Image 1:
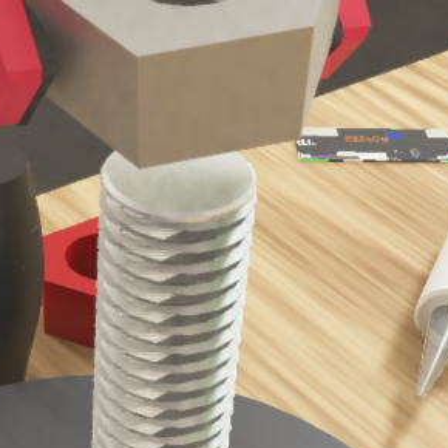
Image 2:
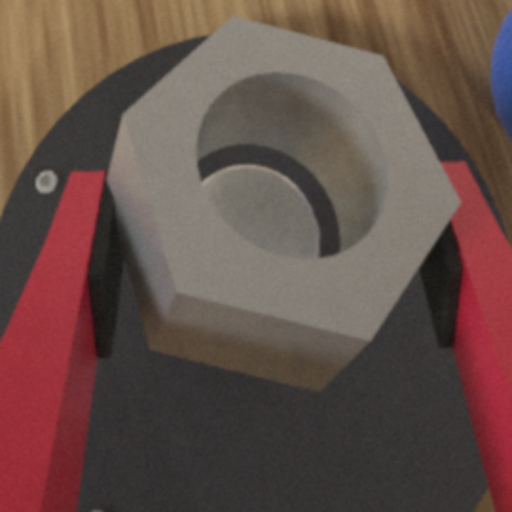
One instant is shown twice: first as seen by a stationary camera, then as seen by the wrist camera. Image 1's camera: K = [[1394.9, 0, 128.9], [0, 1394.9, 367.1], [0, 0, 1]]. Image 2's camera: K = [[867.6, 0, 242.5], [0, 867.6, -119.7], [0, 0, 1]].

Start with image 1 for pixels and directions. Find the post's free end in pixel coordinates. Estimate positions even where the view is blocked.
(179, 171)
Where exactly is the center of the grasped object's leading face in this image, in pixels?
(184, 57)
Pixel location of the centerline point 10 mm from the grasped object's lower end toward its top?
(185, 2)
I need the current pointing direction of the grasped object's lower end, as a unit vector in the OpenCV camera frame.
[0.02, 0.56, 0.83]
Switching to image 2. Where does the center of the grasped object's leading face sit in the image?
(256, 225)
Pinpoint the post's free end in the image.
(248, 237)
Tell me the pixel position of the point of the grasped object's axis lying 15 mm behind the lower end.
(282, 177)
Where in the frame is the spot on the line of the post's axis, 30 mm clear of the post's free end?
(263, 199)
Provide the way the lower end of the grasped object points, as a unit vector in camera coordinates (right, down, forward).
[-0.22, 0.69, 0.69]
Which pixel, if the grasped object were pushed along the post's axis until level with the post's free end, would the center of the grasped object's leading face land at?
(247, 245)
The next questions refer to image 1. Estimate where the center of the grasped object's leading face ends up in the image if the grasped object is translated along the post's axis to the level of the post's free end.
(176, 167)
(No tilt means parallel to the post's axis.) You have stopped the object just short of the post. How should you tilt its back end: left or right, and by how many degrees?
Right, 2.0°
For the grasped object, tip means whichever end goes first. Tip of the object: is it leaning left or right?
Right.
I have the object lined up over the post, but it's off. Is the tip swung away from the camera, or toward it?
Away from the camera.
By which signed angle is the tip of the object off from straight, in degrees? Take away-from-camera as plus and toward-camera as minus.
+16.4°
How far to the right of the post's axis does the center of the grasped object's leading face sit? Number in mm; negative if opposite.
0
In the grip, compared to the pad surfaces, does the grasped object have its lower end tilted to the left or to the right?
Right
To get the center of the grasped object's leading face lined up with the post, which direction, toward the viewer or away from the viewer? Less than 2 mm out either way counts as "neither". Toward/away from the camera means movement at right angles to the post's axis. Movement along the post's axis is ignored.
neither
